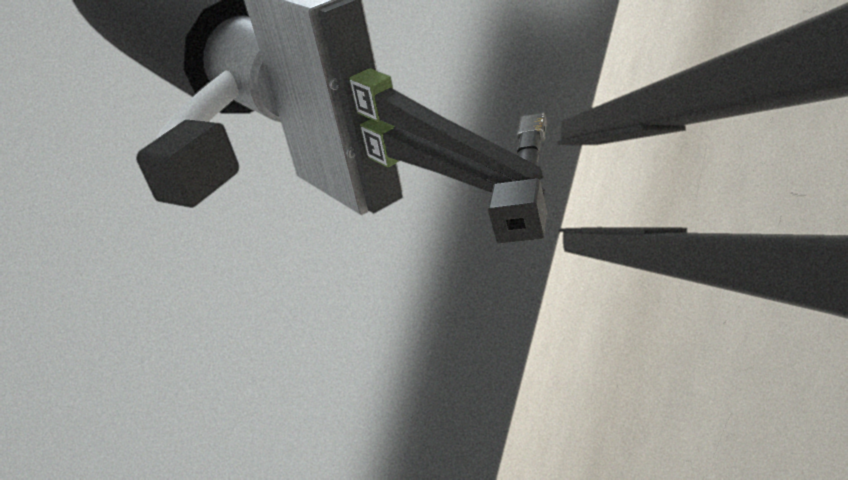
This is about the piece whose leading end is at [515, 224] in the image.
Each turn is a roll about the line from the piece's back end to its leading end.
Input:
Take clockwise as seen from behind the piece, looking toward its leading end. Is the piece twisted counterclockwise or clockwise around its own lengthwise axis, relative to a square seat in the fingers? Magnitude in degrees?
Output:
6° clockwise
